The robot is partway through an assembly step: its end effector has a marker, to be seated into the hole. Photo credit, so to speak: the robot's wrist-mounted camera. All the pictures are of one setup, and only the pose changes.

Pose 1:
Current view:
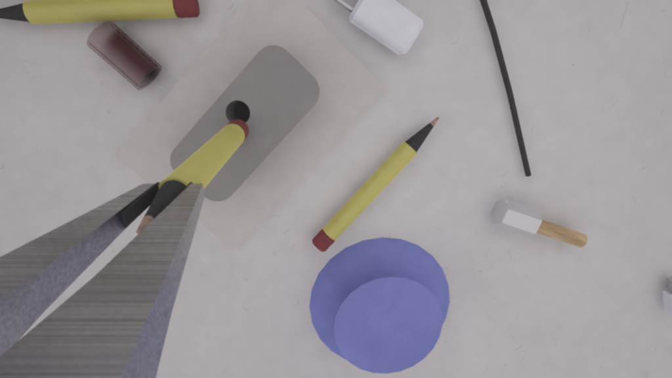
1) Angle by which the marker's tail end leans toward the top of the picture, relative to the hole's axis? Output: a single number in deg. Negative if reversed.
-8

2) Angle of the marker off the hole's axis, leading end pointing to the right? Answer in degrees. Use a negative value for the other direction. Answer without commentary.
5

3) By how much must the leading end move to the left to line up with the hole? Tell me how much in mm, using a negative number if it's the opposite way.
0.1
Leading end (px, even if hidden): (238, 129)
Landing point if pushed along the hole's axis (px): (239, 129)

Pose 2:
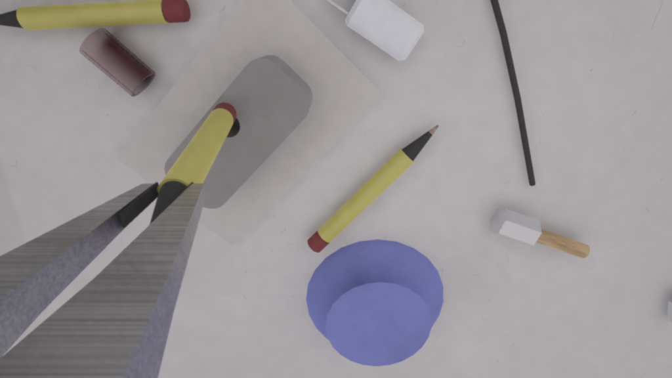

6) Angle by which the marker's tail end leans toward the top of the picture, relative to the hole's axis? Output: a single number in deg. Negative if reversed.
-6

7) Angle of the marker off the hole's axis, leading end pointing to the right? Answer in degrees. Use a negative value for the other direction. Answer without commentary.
-4

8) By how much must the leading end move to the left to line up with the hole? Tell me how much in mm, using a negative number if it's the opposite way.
-0.3
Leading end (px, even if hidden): (225, 112)
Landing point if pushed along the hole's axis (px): (225, 112)

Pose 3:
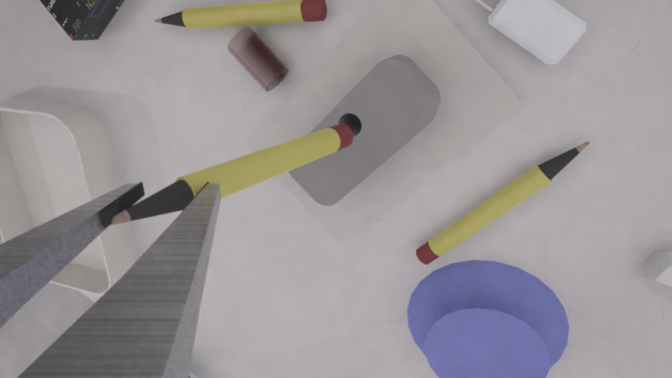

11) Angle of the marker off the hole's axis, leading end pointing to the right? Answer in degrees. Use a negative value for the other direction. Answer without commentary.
19

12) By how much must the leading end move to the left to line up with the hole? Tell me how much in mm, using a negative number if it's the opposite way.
2.3
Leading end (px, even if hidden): (344, 134)
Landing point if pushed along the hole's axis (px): (353, 127)
